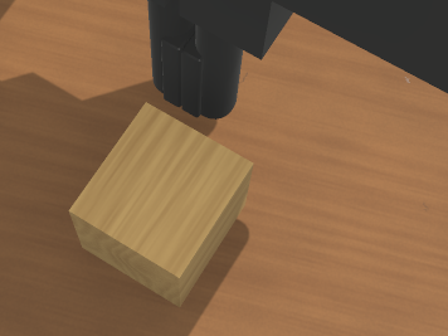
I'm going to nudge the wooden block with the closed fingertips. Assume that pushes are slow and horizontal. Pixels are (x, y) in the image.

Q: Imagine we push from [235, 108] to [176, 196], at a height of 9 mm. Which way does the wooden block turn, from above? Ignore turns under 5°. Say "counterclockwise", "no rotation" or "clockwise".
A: no rotation

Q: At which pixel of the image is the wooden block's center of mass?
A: [163, 207]
